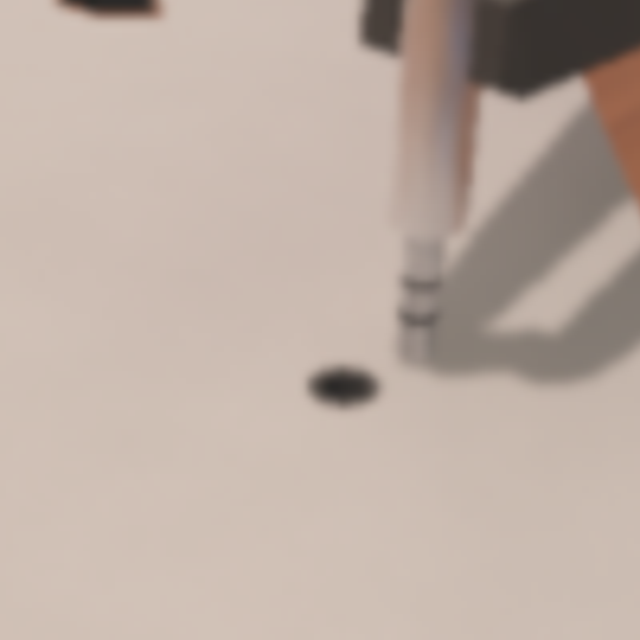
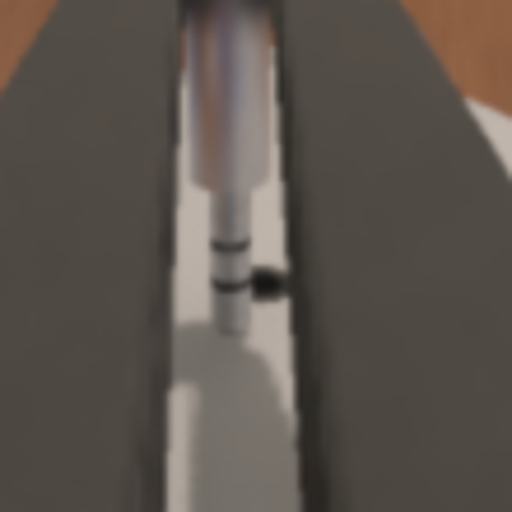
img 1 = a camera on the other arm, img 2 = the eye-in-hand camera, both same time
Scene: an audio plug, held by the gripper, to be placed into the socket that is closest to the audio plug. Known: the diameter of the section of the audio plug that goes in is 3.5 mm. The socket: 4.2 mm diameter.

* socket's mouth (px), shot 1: x=343, y=387
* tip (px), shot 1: x=413, y=354
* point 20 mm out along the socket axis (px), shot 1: x=349, y=182
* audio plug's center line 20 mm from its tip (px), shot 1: x=432, y=156
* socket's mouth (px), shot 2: x=259, y=284
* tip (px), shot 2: x=231, y=328
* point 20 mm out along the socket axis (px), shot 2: x=268, y=72
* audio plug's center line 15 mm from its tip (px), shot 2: x=229, y=162
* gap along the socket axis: 0.2 mm
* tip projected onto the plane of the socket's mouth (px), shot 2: x=231, y=330
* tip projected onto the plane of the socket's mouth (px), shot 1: x=413, y=356
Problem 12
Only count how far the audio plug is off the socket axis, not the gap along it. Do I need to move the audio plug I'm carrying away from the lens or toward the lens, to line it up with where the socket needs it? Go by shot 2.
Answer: I need to move it away from the lens.
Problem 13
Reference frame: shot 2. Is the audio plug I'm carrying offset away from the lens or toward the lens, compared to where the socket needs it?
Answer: It's offset toward the lens.
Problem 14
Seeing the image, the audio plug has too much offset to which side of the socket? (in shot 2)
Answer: The left
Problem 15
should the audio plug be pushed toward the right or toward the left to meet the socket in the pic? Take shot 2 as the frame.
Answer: toward the right
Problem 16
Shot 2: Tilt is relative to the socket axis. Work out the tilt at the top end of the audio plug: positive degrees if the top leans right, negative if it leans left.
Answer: -3°
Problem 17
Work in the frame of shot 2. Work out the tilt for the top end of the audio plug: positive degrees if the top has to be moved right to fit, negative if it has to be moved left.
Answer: +3°
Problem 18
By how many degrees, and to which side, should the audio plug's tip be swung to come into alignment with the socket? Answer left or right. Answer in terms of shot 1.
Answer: 2 degrees, right
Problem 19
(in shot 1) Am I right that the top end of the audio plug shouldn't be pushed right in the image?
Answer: Yes
